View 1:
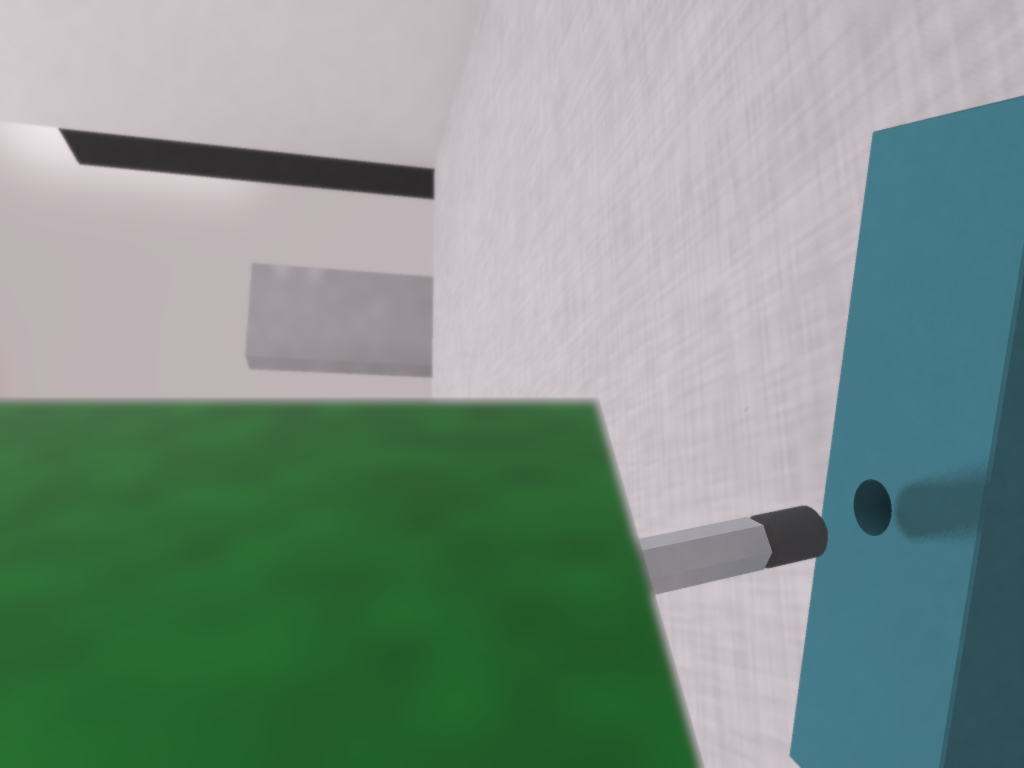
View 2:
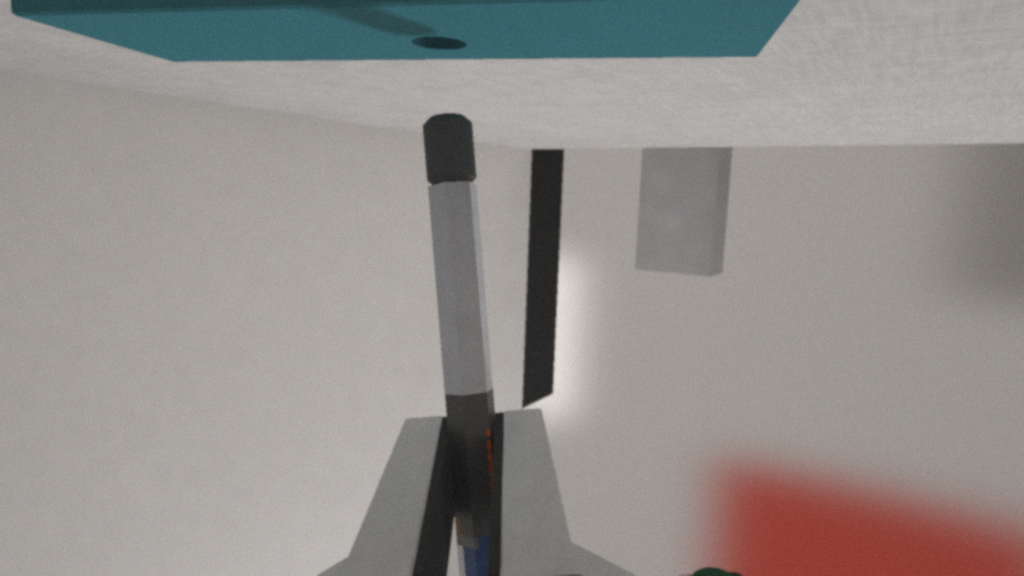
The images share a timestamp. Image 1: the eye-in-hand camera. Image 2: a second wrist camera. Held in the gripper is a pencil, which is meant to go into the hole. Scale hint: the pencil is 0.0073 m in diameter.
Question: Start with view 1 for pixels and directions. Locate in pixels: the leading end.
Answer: [814, 530]
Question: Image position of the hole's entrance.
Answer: [872, 507]
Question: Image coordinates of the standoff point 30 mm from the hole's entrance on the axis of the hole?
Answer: [683, 505]
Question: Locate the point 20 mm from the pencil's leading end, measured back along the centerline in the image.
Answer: [691, 556]
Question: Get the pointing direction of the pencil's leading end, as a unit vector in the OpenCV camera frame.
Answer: [0.94, -0.12, 0.32]
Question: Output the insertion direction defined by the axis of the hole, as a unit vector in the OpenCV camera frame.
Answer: [0.97, 0.04, 0.23]
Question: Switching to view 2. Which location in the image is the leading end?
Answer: [446, 118]
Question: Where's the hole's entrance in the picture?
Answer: [439, 43]
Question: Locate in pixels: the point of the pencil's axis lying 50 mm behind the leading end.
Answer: [474, 458]
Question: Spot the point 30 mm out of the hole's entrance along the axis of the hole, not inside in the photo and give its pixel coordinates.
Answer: [435, 243]
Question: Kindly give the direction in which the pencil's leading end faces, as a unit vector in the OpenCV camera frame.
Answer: [-0.08, -1.00, 0.01]
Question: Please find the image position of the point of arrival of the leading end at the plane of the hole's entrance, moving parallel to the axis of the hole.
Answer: [448, 38]
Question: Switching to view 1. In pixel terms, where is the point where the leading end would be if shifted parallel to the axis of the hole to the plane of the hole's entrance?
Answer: [884, 530]
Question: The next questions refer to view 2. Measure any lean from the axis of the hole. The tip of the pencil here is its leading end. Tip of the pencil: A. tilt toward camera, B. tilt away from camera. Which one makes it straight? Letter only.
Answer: A
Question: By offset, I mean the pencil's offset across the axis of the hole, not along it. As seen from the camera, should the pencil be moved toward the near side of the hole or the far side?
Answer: far
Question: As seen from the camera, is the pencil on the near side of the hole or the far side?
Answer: near
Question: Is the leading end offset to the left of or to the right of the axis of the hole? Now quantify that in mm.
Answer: right, 1.3 mm
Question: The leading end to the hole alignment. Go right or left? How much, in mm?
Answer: left, 1.3 mm
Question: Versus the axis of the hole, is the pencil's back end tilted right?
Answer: yes
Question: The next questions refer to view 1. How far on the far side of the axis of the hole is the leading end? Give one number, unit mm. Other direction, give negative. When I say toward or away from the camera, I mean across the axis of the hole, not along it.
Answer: -2.2
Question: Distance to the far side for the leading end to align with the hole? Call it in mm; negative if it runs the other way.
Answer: 2.2
